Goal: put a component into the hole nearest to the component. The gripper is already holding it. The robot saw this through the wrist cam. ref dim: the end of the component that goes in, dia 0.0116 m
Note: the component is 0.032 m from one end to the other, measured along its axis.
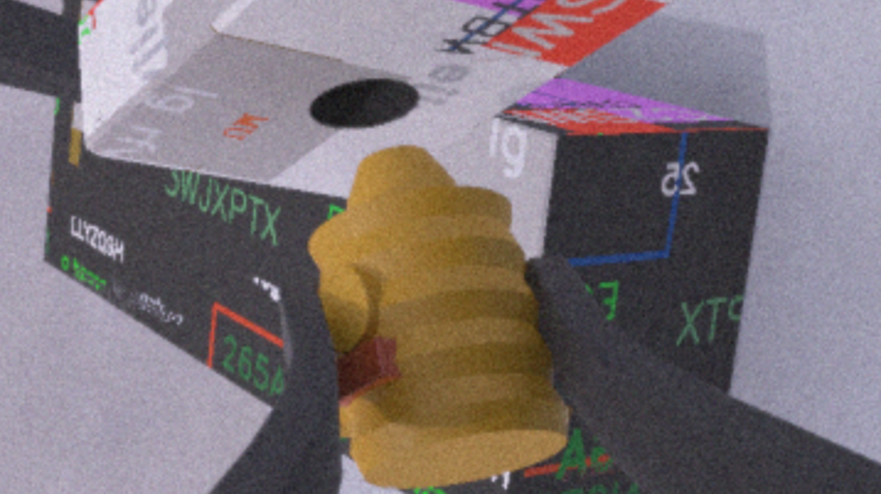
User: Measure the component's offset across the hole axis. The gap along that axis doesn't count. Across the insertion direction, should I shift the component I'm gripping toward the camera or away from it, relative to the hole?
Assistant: I should shift it away from the camera.

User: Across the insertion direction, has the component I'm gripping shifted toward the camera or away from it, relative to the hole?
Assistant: It has shifted toward the camera.

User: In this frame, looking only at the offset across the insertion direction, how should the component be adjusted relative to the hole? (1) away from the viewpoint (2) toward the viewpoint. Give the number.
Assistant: 1

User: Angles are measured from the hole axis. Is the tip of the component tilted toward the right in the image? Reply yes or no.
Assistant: no

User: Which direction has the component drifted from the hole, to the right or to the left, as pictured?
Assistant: It has drifted to the right.

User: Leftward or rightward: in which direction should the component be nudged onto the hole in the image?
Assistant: Leftward

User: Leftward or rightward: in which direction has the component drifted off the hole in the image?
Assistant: Rightward
